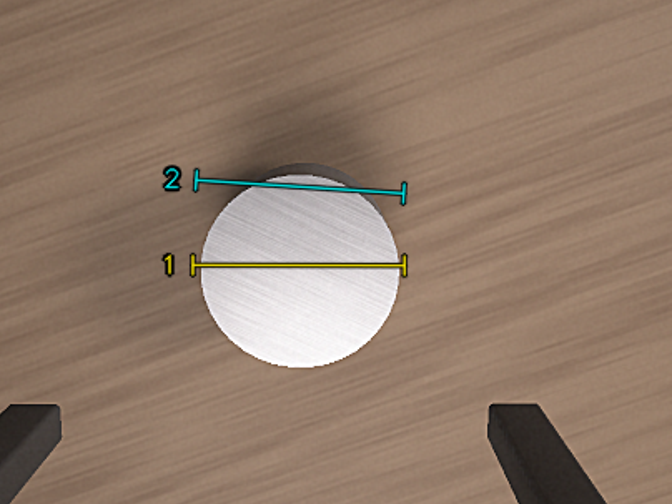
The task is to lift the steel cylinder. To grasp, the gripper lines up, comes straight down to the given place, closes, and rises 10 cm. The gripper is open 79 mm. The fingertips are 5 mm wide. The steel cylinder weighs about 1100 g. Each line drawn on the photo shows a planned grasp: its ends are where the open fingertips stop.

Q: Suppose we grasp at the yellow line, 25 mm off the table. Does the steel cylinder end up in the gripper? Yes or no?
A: Yes
